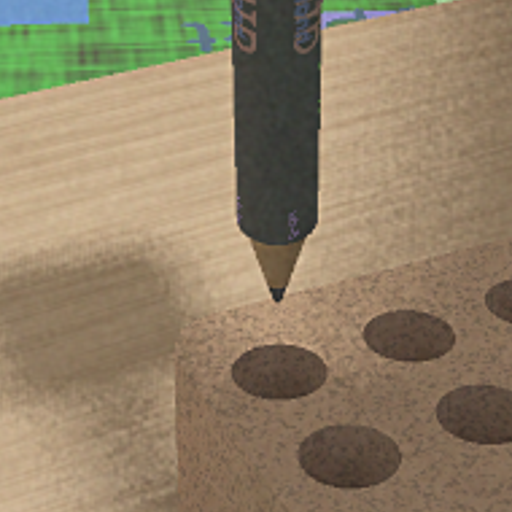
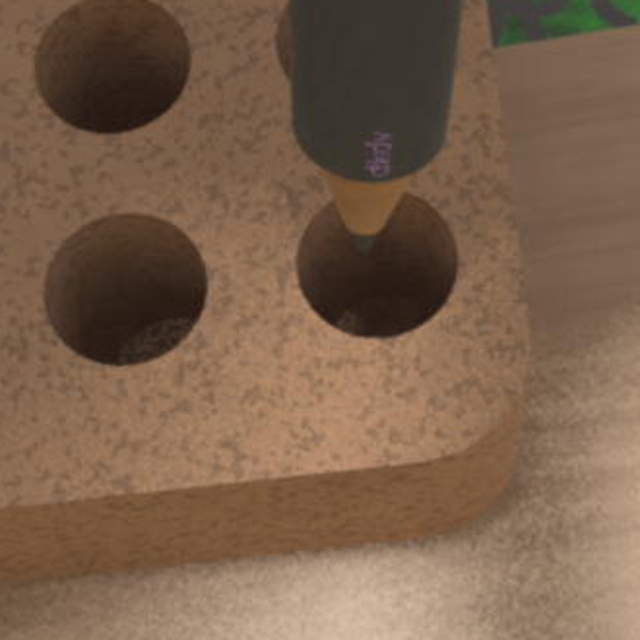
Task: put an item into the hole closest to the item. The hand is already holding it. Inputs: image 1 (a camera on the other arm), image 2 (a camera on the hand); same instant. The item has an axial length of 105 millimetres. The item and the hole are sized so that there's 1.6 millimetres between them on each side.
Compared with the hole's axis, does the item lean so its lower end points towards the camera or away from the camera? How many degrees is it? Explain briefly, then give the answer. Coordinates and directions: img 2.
If it were straight, the item would be seen about 22° from end-on
It's seen about 34° from end-on
Its upper end leans 34 - 22 = 12° away from the camera, so its lower end points towards the camera
Answer: Towards, 12°
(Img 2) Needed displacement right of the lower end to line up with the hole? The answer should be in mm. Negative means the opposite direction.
1.0
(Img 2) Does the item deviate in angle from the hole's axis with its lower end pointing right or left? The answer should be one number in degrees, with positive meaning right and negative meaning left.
-6
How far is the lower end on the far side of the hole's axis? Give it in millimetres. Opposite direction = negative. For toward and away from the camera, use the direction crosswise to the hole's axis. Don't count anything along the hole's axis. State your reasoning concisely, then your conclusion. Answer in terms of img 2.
Img 2: lower end at (363, 246), hole at (377, 261)
Img 1: lower end at (277, 300), hole at (279, 371)
Let g be the gap along the axis, d the offset away from img 2's camera, and s the offset to the right in img 2
s ≈ -1.0 mm
In img 2 it looks 1.4 mm out along the axis: 0.37 g + 0.93 d + 0.01 s = 1.4
In img 1 it looks 10.7 mm out along the axis: 0.81 g - 0.51 d - 0.27 s = 10.7
Solving: g = 11.1 mm, d = -2.9 mm
Answer: -2.9
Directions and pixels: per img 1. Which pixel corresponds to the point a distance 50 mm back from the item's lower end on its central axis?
(276, 30)
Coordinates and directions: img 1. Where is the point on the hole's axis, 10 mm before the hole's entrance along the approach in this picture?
(280, 317)
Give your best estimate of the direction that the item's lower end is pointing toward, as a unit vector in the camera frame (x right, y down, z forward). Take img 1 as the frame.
[-0.03, 0.71, 0.70]
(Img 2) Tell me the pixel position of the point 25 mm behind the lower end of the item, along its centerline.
(373, 48)
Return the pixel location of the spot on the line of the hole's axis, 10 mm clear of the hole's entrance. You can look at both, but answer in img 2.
(371, 218)
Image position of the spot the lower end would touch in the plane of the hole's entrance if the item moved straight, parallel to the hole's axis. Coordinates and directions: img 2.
(369, 292)
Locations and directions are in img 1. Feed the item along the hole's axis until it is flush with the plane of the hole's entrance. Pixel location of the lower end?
(277, 360)
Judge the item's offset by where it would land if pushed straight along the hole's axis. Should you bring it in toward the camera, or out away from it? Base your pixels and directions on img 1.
In toward the camera
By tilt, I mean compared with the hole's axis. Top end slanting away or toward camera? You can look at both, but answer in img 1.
toward
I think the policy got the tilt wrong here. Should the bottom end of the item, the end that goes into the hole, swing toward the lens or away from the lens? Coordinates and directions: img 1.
toward
